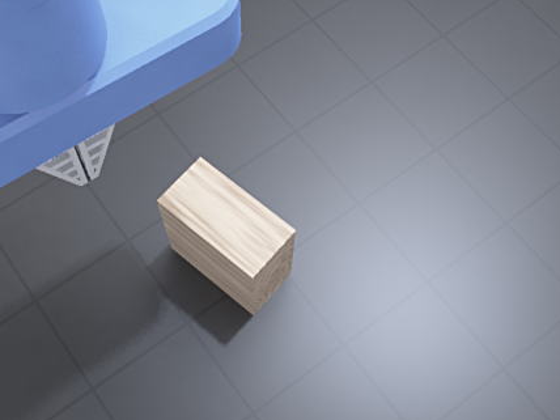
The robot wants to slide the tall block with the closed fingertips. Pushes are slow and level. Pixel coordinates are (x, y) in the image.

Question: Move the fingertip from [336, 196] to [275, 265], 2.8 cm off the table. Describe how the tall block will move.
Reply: It slides, and turns clockwise by about 30° (seen from above).
